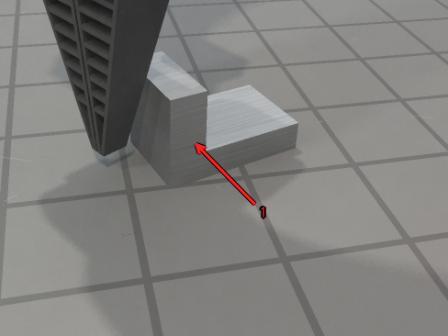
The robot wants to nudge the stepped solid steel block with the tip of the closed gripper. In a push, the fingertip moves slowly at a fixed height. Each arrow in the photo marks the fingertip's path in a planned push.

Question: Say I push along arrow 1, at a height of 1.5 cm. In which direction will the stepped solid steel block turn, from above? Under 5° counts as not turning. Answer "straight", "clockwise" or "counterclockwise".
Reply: clockwise
